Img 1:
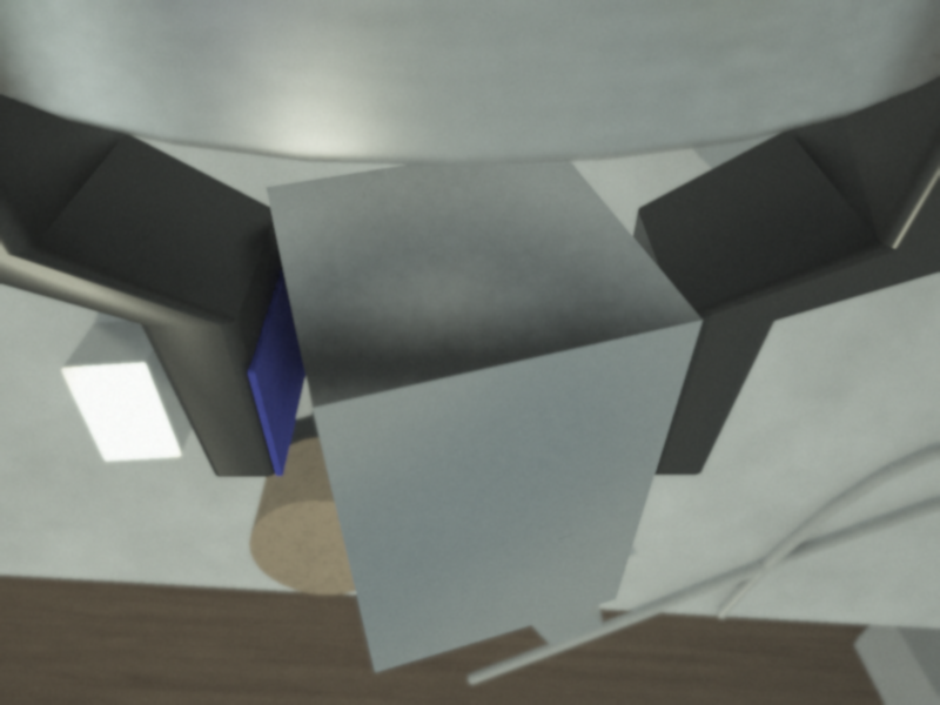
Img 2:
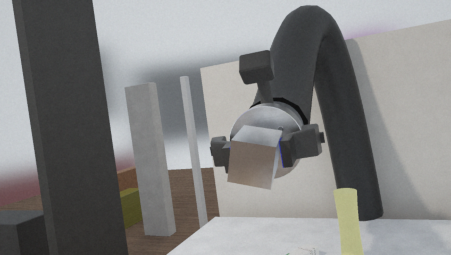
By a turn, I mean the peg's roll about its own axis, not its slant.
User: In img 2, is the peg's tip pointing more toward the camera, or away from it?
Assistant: toward
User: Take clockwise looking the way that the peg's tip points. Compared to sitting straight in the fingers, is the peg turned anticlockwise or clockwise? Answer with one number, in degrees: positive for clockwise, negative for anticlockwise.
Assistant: -17
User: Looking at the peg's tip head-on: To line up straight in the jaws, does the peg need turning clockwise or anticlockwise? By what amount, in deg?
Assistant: anticlockwise, 17°
